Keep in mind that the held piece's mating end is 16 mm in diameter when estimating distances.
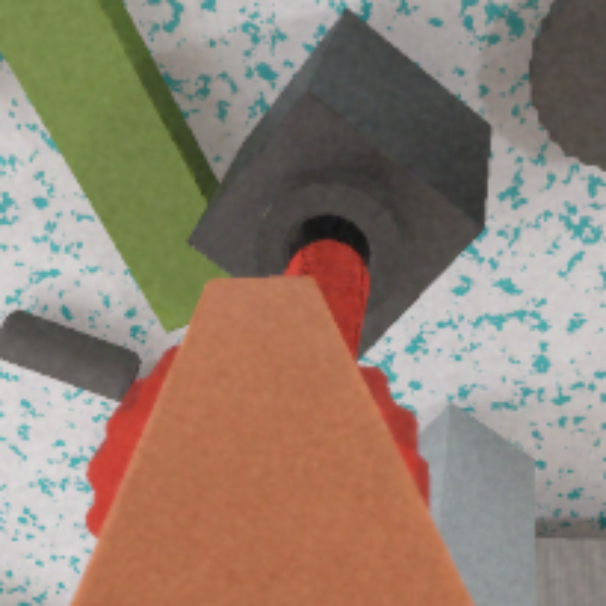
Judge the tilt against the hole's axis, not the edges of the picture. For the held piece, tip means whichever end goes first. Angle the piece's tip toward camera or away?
toward
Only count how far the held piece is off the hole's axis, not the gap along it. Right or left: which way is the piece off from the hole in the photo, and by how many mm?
Right, 1 mm
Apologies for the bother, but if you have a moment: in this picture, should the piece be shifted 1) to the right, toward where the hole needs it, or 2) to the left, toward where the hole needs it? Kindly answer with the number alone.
2
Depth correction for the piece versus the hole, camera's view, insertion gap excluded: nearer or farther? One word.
farther
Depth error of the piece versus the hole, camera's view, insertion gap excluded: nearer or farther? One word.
nearer
